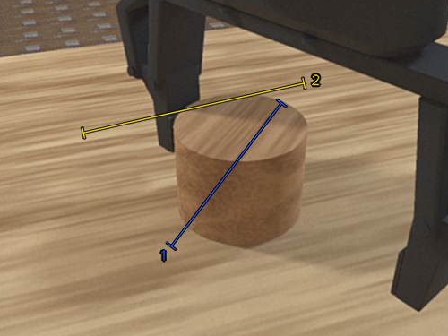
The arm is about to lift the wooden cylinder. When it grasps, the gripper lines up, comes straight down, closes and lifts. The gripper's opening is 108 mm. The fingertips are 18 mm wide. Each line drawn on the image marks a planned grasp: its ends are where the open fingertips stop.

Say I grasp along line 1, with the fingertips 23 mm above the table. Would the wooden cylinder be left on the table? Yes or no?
No
